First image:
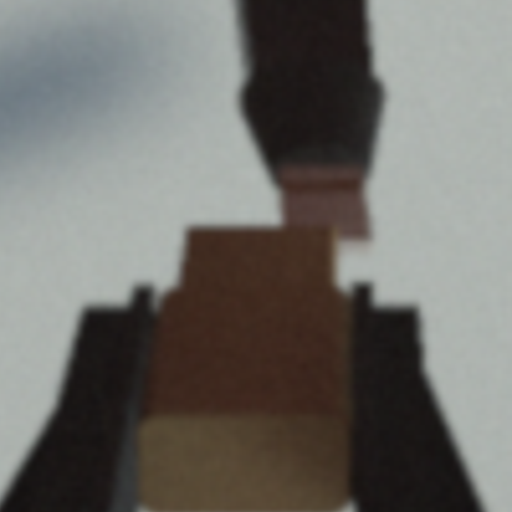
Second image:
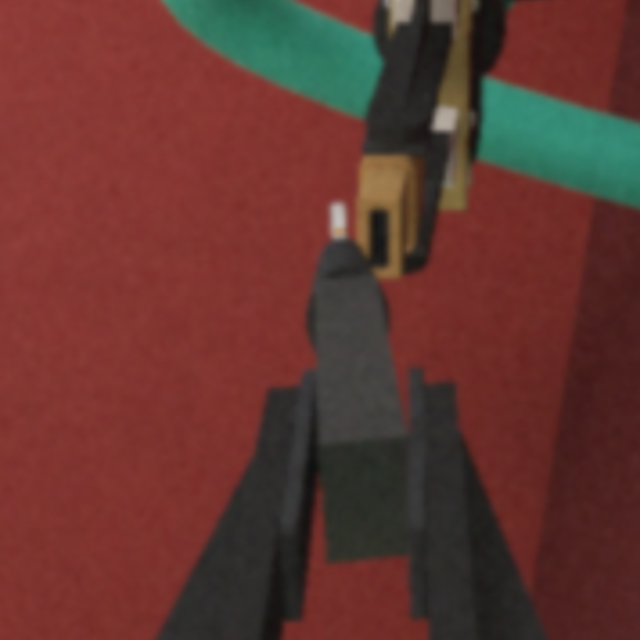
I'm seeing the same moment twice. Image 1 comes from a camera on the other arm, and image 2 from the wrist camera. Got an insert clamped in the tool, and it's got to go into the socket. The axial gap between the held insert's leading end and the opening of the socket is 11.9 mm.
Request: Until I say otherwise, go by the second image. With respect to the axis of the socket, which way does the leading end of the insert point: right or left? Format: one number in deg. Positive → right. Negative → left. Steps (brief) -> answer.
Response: Leading end at (339, 229)
50 mm back along its center line: (356, 403)
If it were straight, that would be at (287, 378)
The difference has a component of 73.1 px right
At about 6.76 px/mm, that's 73.1 / 6.76 = 10.8 mm
Its back end leans asin(10.8 / 50) = 12° that way, so its leading end points left
Answer: -12

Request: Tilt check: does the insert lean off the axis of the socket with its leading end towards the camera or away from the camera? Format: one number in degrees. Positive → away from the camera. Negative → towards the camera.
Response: -2

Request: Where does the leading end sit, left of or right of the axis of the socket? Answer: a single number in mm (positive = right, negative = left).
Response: -7.9

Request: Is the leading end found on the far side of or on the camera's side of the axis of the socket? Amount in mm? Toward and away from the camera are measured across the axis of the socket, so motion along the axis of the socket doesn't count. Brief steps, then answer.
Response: The second image: leading end at (339, 229), socket at (379, 238)
The first image: leading end at (328, 248), socket at (262, 256)
Let g be the gap along the axis, d the offset away from the second image's camera, and s the offset to the right in the second image
s ≈ -7.9 mm
In the second image it looks 0.3 mm out along the axis: 0.45 g + 0.89 d + 0.03 s = 0.3
In the first image it looks 1.6 mm out along the axis: 0.51 g - 0.31 d + 0.8 s = 1.6
Solving: g = 12.2 mm, d = -5.5 mm
Answer: camera's side, 5.5 mm

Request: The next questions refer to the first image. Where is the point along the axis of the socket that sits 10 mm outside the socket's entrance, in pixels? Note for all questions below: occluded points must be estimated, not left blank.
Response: (265, 211)

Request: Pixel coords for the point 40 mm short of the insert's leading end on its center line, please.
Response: (306, 50)

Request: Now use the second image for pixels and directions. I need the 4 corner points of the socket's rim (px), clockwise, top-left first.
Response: (369, 209), (388, 210), (388, 267), (370, 266)

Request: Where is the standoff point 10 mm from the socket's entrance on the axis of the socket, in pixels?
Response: (372, 262)

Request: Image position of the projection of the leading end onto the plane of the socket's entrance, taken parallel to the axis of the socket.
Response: (348, 202)

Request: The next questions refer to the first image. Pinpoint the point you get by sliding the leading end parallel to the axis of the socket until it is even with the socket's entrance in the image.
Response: (328, 303)

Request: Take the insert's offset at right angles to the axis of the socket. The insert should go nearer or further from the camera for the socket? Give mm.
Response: Nearer, 5.6 mm.

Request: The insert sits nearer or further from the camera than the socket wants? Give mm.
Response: Further, 5.6 mm.
